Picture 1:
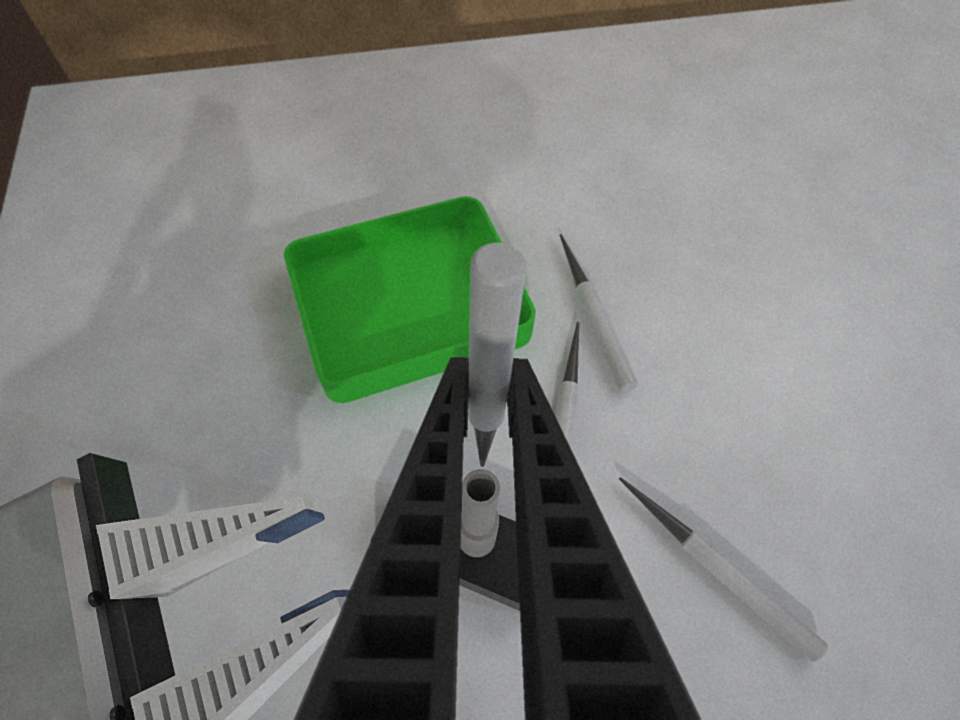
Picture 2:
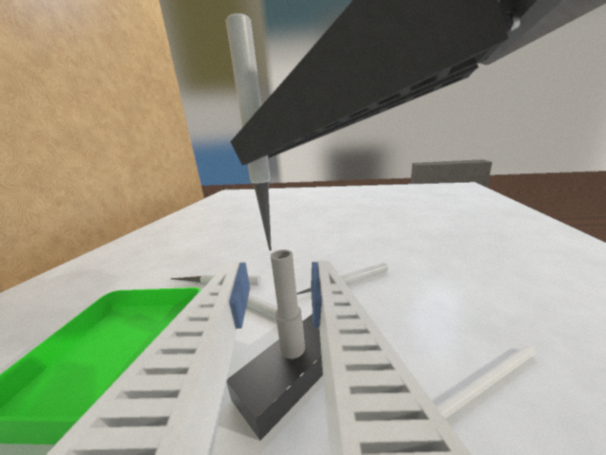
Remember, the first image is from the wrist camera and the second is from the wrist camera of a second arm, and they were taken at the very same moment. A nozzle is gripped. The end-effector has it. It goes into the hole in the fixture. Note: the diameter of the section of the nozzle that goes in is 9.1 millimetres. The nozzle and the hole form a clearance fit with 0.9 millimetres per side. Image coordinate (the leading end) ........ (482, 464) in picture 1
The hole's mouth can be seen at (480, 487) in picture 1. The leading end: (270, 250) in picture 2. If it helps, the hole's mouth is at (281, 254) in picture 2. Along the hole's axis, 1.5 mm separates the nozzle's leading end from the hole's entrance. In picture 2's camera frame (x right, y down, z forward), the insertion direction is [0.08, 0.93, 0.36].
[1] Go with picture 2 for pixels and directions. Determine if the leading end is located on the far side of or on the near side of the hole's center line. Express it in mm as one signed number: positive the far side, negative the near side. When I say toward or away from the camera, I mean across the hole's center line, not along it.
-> 5
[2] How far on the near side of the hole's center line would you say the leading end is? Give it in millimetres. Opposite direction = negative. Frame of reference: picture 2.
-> -5
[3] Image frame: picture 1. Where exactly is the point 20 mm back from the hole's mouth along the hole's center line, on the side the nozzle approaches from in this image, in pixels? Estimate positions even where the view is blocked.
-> (482, 469)
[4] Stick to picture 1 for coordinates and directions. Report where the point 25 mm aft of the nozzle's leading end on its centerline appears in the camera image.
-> (484, 439)
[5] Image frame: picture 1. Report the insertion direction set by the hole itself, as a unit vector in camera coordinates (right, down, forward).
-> [-0.02, 0.50, 0.87]
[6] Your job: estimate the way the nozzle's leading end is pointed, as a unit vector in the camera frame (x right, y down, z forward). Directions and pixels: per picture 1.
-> [-0.02, 0.50, 0.87]
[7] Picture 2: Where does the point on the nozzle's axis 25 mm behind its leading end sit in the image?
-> (265, 213)
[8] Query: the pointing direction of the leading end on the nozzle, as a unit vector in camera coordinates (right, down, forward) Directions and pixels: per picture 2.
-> [0.08, 0.93, 0.36]
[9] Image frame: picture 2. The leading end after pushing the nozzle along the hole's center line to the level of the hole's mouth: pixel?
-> (270, 252)
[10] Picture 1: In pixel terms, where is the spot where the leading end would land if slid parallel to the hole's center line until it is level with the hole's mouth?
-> (482, 466)
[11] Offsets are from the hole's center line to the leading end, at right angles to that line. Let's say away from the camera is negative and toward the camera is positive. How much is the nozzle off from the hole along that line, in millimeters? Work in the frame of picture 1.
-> -8 mm
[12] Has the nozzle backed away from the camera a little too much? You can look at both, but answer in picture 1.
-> Yes
